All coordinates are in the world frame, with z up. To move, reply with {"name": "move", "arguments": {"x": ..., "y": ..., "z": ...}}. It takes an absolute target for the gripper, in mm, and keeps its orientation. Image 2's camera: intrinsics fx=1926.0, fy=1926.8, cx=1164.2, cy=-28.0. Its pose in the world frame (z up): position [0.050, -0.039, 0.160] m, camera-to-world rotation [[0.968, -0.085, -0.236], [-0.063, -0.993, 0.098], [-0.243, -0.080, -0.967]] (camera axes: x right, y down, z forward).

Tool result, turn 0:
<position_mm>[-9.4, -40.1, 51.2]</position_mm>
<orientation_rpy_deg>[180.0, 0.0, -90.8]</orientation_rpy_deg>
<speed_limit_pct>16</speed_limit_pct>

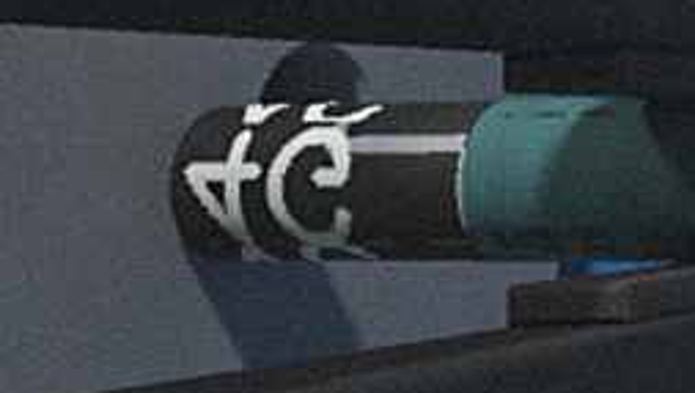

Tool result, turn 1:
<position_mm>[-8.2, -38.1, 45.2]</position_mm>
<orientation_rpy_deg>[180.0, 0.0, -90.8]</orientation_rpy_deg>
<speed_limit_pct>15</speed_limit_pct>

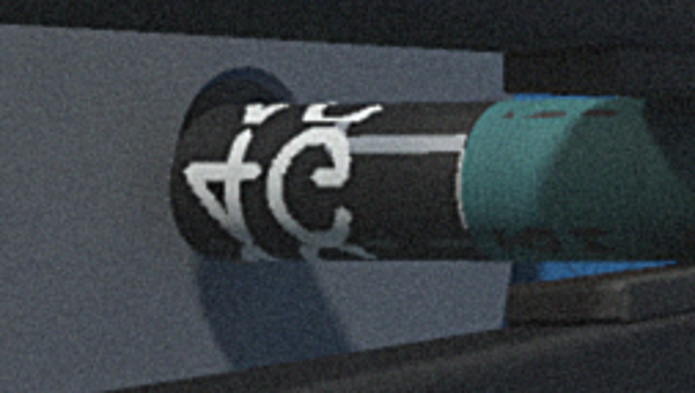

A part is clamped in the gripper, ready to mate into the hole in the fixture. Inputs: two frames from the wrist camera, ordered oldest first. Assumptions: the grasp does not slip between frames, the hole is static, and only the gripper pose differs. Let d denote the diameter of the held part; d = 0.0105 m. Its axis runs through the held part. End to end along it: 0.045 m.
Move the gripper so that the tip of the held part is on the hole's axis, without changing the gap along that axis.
{"name": "move", "arguments": {"x": -8.2, "y": -36.9, "z": 40.7}}

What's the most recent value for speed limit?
15%

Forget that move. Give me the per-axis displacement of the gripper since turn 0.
[1.2, 2.0, -6.0]
